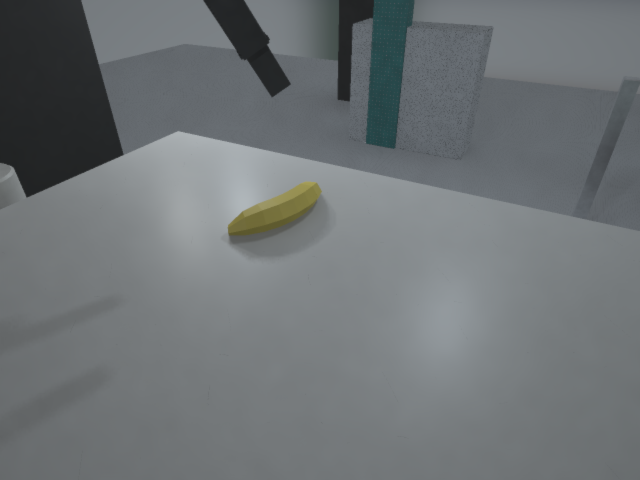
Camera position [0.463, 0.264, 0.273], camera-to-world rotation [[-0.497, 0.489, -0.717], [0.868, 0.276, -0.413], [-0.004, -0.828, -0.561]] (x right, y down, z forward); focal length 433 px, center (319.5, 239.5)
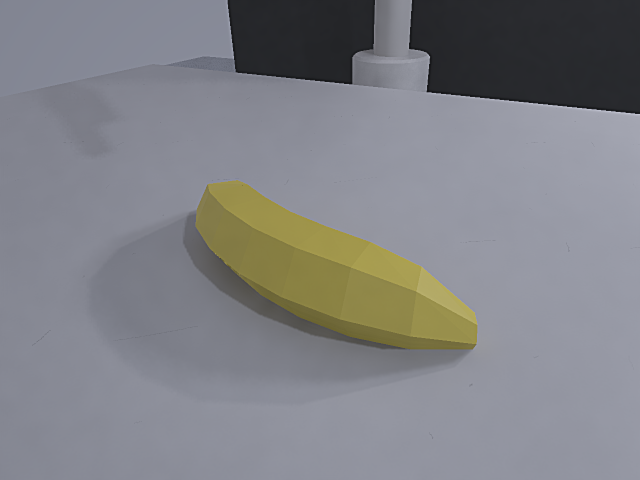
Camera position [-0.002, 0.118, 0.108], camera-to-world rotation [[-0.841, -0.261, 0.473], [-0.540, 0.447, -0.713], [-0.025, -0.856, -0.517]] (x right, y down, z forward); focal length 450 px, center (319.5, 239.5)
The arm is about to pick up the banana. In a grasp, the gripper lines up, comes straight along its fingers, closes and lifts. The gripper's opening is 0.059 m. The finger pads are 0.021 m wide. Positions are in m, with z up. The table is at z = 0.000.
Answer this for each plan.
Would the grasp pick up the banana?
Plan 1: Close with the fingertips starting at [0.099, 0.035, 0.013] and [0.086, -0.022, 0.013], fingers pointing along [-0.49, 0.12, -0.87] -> Yes
